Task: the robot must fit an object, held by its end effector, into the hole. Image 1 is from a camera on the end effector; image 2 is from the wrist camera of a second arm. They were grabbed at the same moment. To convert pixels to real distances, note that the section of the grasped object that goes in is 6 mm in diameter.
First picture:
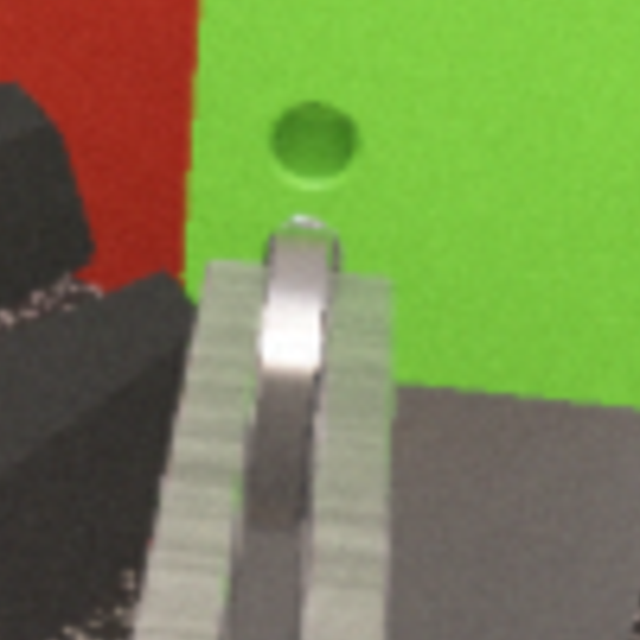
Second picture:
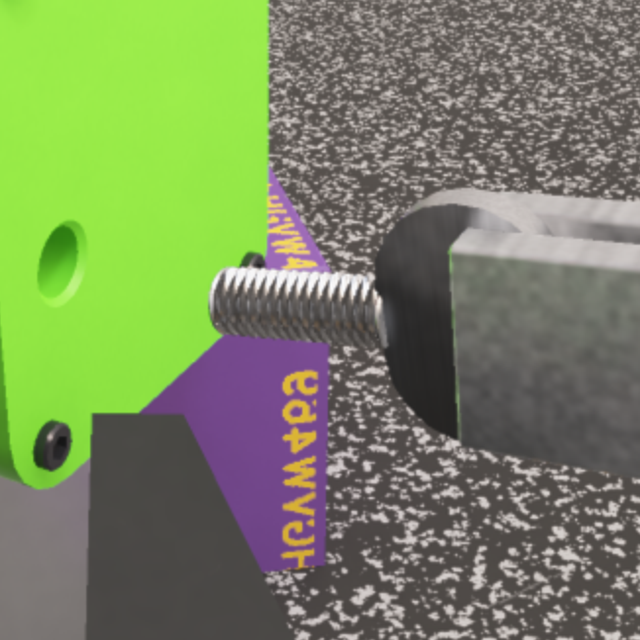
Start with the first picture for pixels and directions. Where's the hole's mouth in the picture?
(313,147)
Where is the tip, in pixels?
(304,252)
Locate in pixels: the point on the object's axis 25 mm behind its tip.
(287,400)
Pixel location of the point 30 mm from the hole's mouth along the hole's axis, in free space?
(290,356)
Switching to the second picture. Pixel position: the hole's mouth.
(63,263)
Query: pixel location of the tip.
(223,300)
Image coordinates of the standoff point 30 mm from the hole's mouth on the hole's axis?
(371,338)
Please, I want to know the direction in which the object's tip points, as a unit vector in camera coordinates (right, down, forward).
[-0.84, -0.02, 0.54]
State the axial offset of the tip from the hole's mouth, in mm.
16.4 mm
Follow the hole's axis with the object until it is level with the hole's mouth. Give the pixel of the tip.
(64,261)
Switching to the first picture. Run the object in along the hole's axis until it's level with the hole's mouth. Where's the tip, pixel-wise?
(315,146)
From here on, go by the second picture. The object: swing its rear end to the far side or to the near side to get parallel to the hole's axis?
far side
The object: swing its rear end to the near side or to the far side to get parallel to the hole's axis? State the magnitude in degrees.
far side, 5.1°
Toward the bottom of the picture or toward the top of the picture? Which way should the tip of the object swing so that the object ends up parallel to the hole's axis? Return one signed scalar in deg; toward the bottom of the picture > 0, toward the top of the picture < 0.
-8.2
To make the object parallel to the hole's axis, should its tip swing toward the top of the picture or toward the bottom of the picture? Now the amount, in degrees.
up, 8.2°
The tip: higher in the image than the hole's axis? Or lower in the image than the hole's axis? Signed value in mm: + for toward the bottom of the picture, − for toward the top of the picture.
-0.2
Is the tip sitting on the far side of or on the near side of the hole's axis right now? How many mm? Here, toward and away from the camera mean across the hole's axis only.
far side, 0.1 mm
